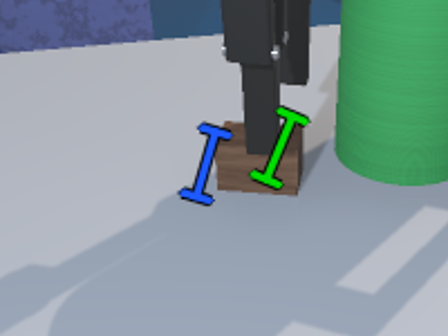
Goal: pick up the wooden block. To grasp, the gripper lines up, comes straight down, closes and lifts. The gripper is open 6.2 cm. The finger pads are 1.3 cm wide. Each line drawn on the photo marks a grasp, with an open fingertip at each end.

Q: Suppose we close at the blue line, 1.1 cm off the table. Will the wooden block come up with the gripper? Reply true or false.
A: false
